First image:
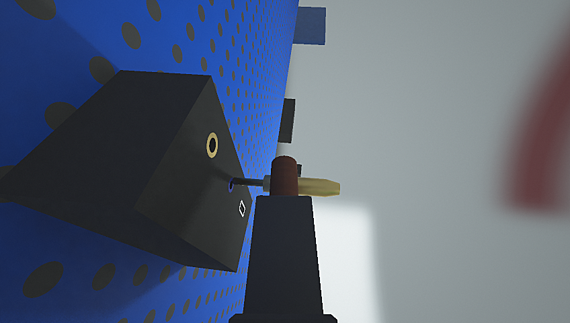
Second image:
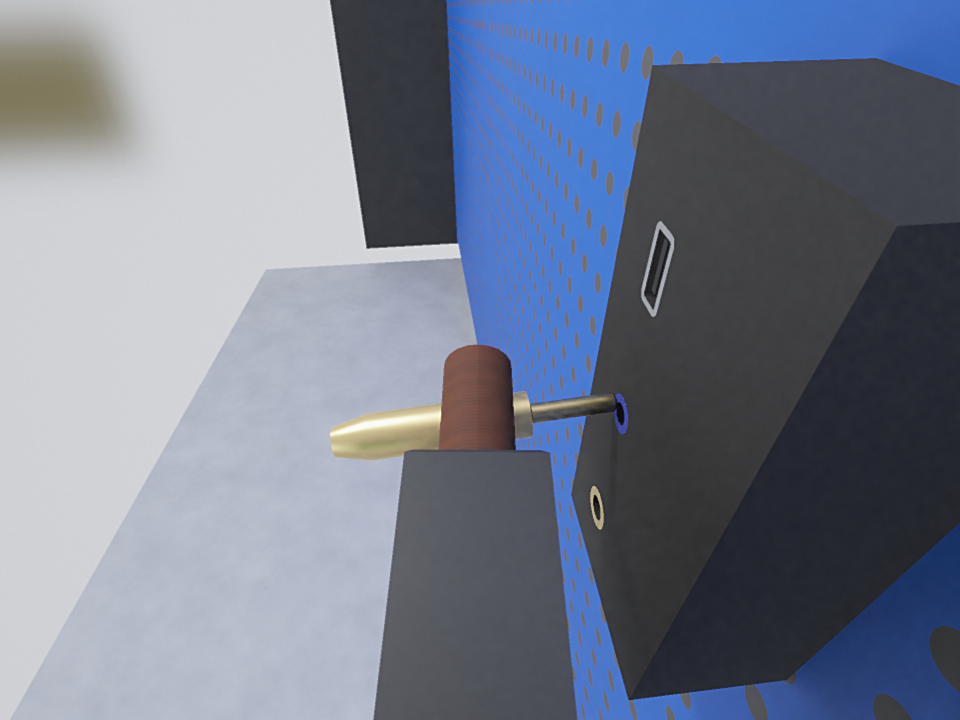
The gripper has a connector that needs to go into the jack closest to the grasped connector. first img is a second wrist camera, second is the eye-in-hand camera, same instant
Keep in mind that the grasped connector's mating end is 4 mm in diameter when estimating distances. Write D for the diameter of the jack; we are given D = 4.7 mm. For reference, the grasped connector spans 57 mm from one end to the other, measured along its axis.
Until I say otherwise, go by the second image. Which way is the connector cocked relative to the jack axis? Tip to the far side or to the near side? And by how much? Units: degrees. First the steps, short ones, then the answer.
If it were straight, the connector would be seen about 71° from end-on
It's seen about 74° from end-on
Its tail end leans 74 - 71 = 3° to the far side, so its tip points to the near side
So: near side, 3°

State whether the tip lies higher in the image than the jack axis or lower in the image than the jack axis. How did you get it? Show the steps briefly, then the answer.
Tip at (615, 401), jack at (620, 413)
Gap along the axis ≈ 0.2 mm
Pushed straight in, it lands at (616, 401)
Its miss has a component of 12.6 px toward the top of the picture
Scale that way ≈ 4.98 px/mm
Offset = 12.6 / 4.98 = 2.5 mm
So: higher

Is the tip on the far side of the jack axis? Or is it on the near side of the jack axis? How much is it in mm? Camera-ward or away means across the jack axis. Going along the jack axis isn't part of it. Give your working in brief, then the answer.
The second image: tip at (615, 401), jack at (620, 413)
The first image: tip at (233, 180), jack at (231, 185)
Let g be the gap along the axis, d the offset away from the second image's camera, and s the offset downward in the second image
s ≈ -2.5 mm
In the second image it looks 0.8 mm out along the axis: 0.95 g + 0.32 d = 0.8
In the first image it looks -2.4 mm across the axis (down is positive): -0.94 d + 0.35 s = -2.4
Solving: g = 0.3 mm, d = 1.6 mm
So: far side, 1.6 mm

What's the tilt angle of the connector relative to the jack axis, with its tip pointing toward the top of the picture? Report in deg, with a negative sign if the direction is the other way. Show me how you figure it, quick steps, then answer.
Tip at (615, 401)
50 mm back along its center line: (370, 436)
If it were straight, that would be at (367, 421)
The difference has a component of 15.2 px toward the bottom of the picture
At about 5.08 px/mm, that's 15.2 / 5.08 = 3.0 mm
Its tail end leans asin(3.0 / 50) = 3° that way, so its tip points toward the top of the picture
So: 3

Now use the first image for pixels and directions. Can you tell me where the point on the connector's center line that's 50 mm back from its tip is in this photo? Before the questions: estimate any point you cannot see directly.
(325, 188)

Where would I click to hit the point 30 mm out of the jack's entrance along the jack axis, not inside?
(286, 190)

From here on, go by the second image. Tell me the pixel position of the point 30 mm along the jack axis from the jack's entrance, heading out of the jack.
(471, 426)

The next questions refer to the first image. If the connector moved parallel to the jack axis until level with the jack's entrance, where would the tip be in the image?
(232, 180)
